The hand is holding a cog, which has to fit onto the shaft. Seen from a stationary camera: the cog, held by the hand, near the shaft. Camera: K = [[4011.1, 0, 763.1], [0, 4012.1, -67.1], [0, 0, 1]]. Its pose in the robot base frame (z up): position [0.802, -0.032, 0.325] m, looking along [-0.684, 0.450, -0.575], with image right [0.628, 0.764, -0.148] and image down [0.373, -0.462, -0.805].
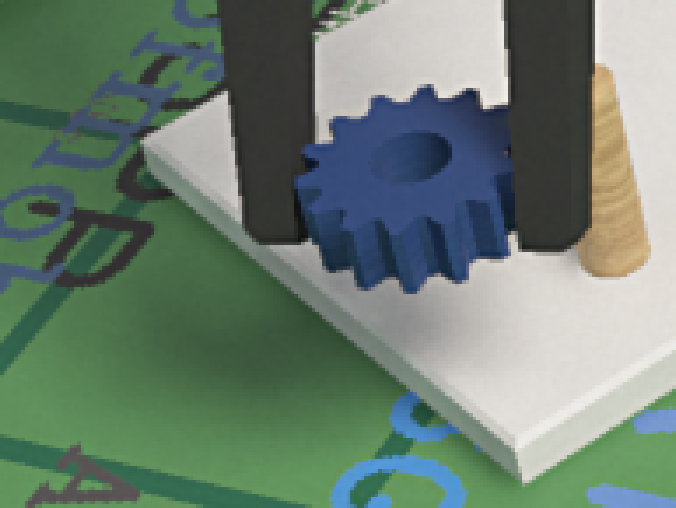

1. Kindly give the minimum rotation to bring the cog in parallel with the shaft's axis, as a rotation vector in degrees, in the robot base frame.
[0, 0, 0]
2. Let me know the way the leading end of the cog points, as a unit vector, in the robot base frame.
[-0.01, -0.01, -1.00]
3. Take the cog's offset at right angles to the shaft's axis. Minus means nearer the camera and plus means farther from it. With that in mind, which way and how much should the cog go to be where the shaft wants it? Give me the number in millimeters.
+19 mm
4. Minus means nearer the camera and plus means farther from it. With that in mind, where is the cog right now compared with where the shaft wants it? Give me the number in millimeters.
-19 mm
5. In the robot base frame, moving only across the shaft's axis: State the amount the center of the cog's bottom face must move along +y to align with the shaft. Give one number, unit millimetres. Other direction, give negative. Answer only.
27
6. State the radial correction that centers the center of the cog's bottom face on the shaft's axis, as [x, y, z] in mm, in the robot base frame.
[-6.5, 27.3, 0.0]
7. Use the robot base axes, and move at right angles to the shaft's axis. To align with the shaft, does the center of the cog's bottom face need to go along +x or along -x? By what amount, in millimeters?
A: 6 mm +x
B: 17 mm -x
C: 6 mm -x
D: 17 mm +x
C
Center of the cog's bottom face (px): [426, 217]
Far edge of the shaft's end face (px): [571, 62]
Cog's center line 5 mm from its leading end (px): [417, 184]
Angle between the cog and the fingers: 28 degrees
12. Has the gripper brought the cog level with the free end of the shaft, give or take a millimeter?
Yes
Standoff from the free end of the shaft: 0 mm
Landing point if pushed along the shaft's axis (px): [426, 218]
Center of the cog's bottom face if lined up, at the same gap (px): [576, 82]
